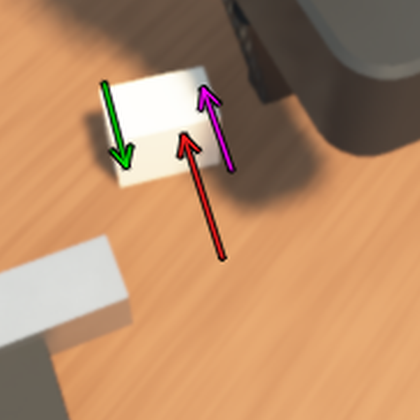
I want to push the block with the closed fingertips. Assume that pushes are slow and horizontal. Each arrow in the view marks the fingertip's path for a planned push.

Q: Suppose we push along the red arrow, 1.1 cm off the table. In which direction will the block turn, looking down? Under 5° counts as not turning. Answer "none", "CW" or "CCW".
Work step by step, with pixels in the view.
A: The push goes from (222, 257) to (183, 135).
In the view, it goes mostly up.
The center of mass is at (161, 127). Projected to the push's height, it's at (161, 135).
The push's line passes right of the center of mass.
Pushing up, right of the center of mass, turns it counterclockwise.
Answer: CCW
